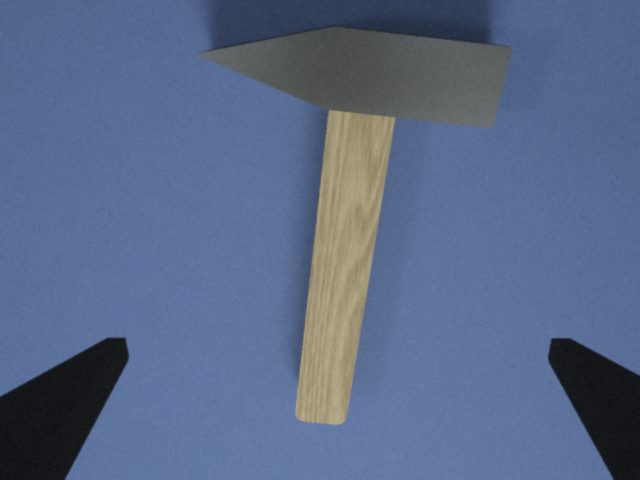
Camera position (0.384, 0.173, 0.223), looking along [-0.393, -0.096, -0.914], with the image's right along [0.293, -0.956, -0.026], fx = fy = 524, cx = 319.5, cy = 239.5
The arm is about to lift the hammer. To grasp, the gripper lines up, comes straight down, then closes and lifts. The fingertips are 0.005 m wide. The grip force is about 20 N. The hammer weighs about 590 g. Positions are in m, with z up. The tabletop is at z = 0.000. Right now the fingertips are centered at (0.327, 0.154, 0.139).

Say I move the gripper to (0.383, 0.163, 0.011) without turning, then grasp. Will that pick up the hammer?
No

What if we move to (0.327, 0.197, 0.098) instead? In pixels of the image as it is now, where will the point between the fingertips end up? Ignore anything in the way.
(179, 208)

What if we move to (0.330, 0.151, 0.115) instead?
(354, 278)

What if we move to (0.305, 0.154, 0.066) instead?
(314, 271)

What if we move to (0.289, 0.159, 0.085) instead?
(284, 338)

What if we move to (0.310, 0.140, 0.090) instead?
(364, 304)

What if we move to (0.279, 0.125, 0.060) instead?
(372, 344)

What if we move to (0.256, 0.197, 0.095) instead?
(136, 407)

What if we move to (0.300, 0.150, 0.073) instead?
(322, 294)
